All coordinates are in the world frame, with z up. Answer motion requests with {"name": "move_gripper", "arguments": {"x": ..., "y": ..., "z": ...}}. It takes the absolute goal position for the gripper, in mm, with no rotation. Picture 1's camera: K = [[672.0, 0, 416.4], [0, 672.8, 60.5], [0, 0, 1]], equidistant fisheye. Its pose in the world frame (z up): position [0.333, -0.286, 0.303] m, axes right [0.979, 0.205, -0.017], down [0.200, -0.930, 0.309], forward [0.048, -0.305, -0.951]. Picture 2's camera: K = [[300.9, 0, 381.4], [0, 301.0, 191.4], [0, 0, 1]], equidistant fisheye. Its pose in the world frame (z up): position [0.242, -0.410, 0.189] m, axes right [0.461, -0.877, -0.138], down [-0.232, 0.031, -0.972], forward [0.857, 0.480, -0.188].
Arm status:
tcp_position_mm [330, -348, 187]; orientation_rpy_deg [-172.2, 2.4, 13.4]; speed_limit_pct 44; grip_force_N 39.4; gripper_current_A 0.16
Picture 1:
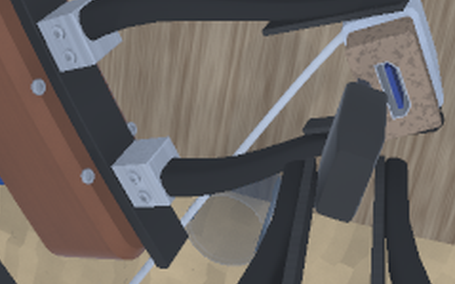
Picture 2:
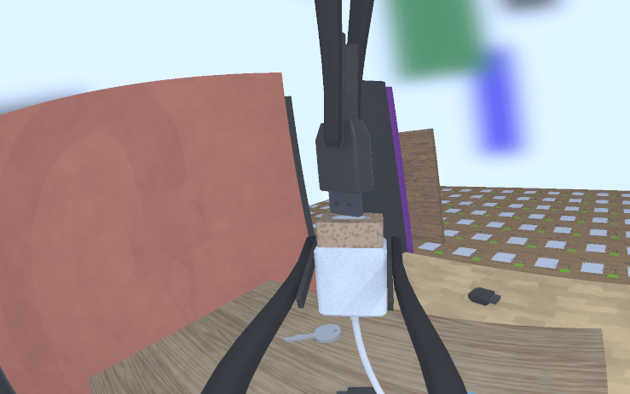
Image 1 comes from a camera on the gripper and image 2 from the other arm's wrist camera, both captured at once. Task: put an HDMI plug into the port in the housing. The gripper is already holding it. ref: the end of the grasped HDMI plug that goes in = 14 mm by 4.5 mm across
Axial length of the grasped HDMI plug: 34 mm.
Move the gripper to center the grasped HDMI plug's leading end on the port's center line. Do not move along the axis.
{"name": "move_gripper", "arguments": {"x": 338, "y": -344, "z": 187}}

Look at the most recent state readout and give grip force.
39.4 N
